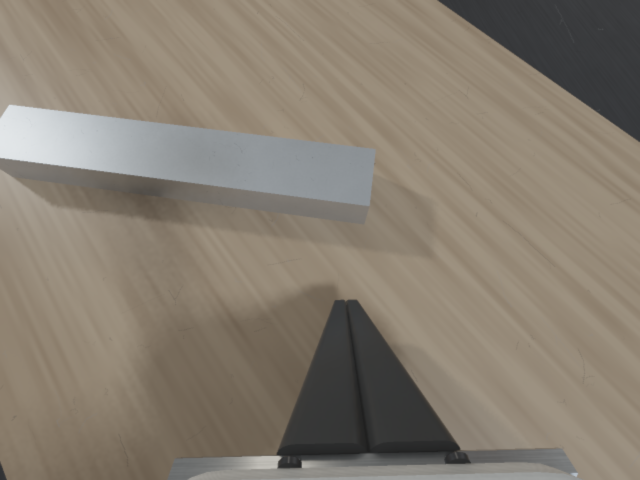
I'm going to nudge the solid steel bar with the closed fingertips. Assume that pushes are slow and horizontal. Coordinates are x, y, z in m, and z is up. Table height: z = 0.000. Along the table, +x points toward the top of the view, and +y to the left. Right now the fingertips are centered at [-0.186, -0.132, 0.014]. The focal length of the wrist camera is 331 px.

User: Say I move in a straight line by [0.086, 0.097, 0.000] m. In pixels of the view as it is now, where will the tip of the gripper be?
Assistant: [143, 130]

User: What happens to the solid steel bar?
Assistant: It slides along with almost no turn.

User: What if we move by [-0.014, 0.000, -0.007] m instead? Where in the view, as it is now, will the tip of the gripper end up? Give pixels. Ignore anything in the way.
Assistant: [345, 344]
